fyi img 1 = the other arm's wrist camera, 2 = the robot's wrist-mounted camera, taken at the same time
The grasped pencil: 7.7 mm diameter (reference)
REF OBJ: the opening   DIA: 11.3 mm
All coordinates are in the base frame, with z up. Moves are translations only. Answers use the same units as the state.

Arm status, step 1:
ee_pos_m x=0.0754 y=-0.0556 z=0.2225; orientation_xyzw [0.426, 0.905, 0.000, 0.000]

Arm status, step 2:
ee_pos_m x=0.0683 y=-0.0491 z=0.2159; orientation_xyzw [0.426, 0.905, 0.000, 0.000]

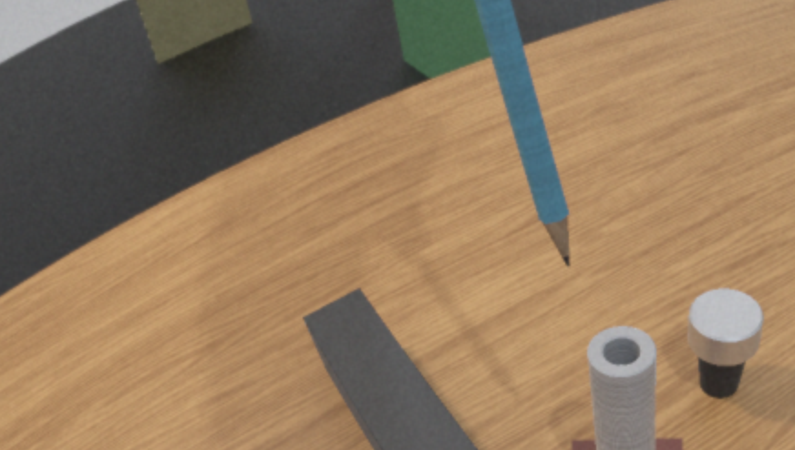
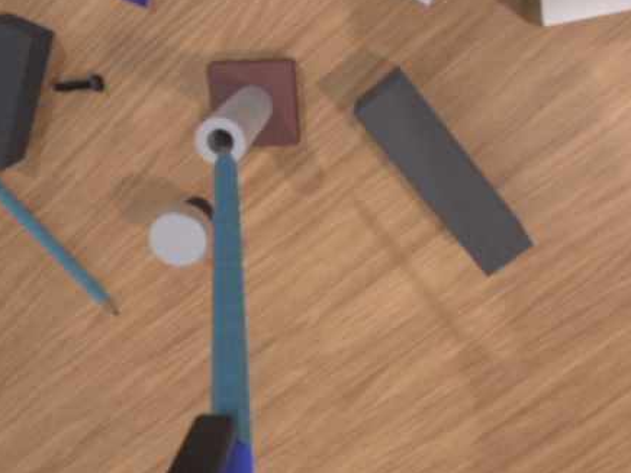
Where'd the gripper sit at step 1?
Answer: x=0.0754 y=-0.0556 z=0.2225
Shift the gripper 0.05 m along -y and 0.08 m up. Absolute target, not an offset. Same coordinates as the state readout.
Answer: x=0.0683 y=-0.0991 z=0.2959
